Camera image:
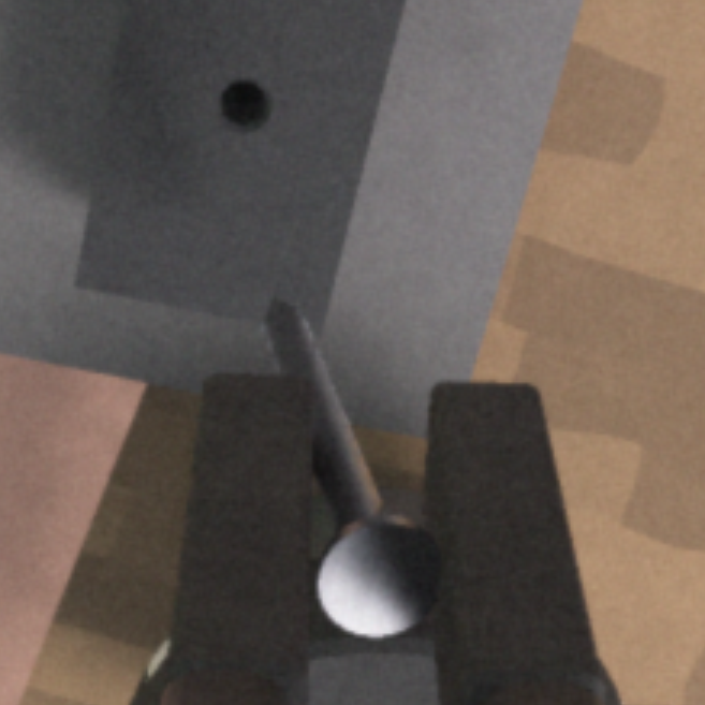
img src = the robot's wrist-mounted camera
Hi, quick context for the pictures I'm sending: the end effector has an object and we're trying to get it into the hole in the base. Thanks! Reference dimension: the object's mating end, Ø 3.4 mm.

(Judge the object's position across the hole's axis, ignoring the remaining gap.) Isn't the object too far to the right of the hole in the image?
Yes
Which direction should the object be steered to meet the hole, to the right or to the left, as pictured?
It should be steered to the left.
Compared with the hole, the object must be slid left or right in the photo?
Left
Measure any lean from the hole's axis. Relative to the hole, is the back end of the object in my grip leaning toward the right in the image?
Yes
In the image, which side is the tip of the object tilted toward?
Left
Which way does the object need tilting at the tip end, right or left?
Right
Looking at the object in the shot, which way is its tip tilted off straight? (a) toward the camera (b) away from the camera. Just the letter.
b
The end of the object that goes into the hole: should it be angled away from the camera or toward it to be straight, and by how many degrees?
Toward the camera, 5°
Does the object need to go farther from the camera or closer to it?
Closer to the camera, by 12 mm.
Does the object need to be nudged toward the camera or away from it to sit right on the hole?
Toward it
